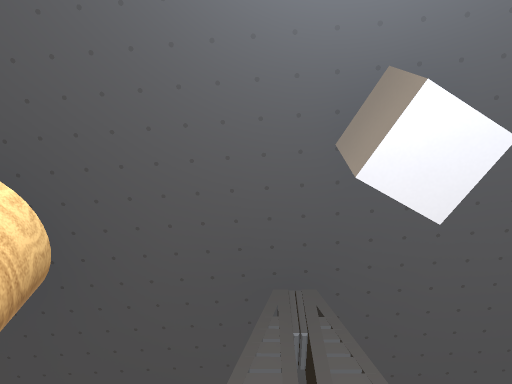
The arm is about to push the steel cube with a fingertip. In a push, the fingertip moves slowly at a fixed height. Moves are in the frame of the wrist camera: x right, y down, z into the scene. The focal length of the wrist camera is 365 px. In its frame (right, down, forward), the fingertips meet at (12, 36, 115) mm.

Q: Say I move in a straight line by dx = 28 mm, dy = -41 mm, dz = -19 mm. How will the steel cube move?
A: It slides, and turns counterclockwise by about 30° (seen from above).
